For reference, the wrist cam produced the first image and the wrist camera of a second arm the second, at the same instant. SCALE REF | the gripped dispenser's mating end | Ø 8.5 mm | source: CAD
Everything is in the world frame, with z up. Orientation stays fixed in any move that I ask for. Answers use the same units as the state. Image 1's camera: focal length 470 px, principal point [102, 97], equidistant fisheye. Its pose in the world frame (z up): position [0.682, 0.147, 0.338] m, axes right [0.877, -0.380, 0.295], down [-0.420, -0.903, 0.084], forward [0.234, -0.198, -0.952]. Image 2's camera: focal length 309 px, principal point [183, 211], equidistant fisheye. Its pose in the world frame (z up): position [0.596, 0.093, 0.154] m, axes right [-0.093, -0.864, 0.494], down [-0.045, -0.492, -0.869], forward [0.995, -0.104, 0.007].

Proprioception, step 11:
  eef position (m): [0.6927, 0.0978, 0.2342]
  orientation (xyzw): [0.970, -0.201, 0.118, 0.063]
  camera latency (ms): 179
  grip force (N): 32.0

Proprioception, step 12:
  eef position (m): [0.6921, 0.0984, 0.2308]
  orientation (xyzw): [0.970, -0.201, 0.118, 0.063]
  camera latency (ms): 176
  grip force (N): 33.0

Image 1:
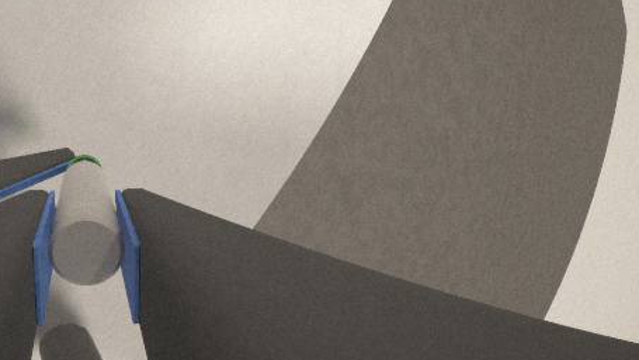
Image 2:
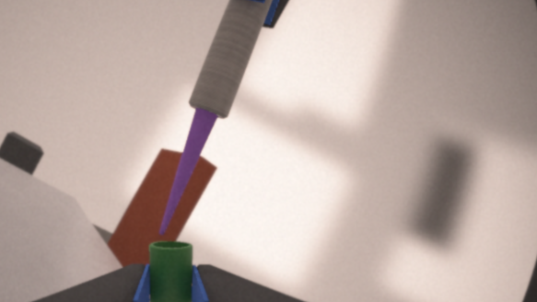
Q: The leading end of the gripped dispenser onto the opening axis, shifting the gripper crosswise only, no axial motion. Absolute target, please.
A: [0.6902, 0.0952, 0.2325]
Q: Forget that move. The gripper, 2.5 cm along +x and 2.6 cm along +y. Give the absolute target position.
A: [0.7171, 0.1244, 0.2308]
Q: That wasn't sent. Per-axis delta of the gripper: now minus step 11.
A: [-0.0006, 0.0006, -0.0034]
